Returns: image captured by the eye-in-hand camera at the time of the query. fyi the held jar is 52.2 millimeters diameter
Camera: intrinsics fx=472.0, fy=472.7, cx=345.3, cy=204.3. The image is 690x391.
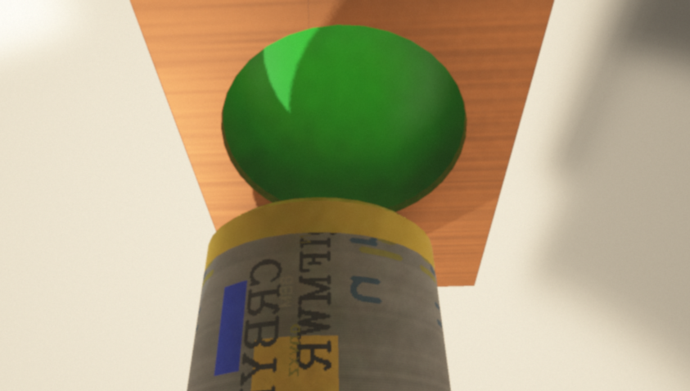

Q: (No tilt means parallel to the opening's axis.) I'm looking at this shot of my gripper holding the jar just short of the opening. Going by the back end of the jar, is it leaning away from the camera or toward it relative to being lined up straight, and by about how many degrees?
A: Away from the camera, 12°

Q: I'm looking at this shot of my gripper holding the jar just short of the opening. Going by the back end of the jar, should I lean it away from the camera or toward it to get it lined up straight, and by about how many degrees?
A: Toward the camera, 12°

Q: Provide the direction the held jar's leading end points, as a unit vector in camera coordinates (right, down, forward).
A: [-0.02, -0.85, 0.52]

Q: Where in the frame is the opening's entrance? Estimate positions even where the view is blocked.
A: x=344, y=141

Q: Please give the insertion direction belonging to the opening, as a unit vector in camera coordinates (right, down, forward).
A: [0.00, -0.73, 0.69]

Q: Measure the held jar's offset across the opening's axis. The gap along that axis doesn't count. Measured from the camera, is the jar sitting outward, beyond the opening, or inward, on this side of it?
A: Outward

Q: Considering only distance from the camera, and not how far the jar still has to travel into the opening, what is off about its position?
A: It is too far from the camera

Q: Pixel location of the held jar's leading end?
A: x=321, y=251

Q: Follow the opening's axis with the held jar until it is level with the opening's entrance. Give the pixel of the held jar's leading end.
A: x=322, y=214

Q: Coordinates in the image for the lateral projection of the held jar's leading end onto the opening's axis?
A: x=344, y=178

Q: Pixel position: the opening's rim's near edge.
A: x=349, y=25

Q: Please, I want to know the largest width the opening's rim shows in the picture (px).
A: 245

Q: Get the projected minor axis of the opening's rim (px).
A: 195

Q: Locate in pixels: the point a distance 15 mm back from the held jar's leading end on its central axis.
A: x=320, y=312

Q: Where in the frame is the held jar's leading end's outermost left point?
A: x=220, y=252

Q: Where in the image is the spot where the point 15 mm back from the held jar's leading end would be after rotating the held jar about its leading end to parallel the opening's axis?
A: x=319, y=306
